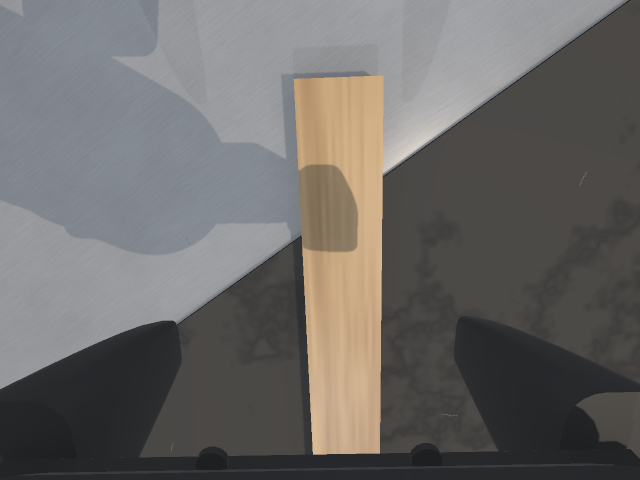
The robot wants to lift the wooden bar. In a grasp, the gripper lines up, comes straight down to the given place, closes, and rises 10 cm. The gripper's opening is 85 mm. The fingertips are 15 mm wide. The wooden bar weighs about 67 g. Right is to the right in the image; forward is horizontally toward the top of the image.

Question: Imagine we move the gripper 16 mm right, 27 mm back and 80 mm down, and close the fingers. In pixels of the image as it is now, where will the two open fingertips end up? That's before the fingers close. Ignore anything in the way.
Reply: [267, 306] and [425, 304]

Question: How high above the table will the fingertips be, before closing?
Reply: 2 mm

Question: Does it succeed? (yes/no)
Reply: yes

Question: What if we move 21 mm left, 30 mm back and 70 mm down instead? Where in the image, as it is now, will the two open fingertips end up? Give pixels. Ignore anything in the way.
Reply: [192, 321] and [358, 319]

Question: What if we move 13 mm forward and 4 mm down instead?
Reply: [180, 299] and [454, 295]

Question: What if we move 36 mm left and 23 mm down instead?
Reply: [104, 309] and [335, 306]

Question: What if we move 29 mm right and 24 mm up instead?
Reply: [263, 393] and [604, 388]
